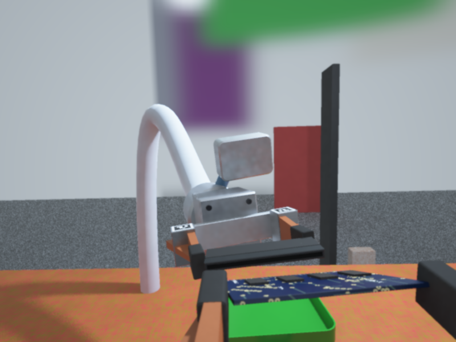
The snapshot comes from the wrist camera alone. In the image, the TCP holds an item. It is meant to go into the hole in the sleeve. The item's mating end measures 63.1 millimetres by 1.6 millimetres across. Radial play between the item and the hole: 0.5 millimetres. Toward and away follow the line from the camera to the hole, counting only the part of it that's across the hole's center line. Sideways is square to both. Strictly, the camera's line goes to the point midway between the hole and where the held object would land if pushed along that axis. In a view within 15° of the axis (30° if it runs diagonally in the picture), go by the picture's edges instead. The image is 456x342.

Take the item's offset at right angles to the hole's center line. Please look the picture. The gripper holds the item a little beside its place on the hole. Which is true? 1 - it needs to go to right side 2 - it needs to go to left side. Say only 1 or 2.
2
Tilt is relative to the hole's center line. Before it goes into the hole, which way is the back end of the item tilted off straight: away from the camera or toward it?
The back end is tilted 15° toward the camera.
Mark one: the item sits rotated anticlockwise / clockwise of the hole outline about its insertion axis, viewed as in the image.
clockwise
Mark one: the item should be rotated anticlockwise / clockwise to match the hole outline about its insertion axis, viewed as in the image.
anticlockwise
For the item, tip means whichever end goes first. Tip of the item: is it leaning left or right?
Left.
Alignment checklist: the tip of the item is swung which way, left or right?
left
